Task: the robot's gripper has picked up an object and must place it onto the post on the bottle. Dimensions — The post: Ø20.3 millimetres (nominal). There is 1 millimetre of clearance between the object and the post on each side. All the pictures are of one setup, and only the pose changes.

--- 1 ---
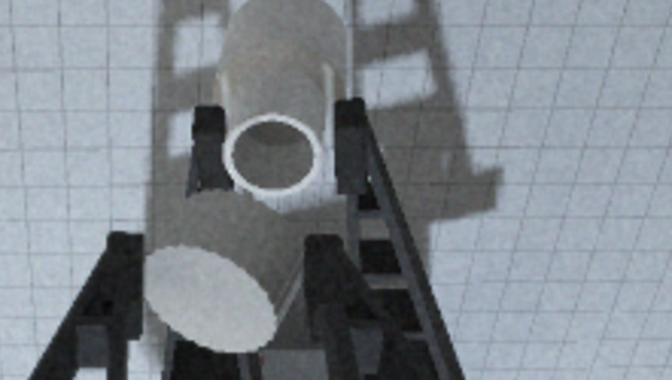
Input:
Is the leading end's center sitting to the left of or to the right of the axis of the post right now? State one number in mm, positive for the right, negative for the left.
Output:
-4.1
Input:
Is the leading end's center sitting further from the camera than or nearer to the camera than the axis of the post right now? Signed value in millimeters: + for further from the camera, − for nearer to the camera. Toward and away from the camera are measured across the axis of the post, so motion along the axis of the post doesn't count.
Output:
3.8
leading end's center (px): (240, 244)

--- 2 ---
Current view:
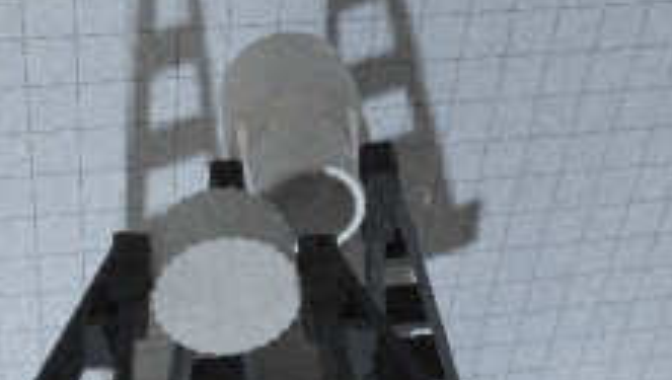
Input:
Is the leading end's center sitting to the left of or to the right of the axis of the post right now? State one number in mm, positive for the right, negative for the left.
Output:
-17.9
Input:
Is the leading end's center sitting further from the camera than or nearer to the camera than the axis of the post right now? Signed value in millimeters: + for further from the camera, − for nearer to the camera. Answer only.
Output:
2.8
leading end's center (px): (220, 247)

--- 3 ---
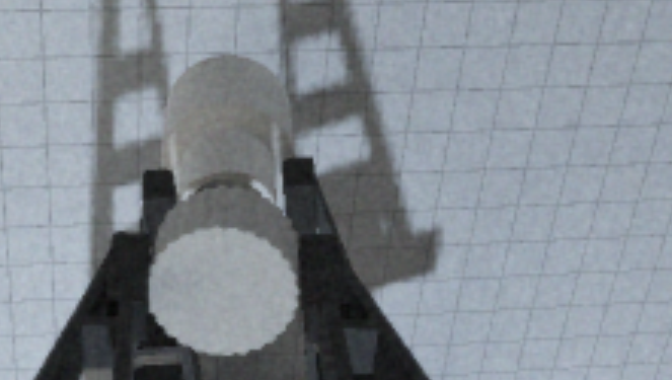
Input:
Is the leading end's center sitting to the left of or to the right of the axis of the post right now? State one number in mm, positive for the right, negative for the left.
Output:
0.1
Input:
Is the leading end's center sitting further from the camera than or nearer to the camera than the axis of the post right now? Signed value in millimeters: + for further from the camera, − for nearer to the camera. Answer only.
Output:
-2.0
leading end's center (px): (227, 249)
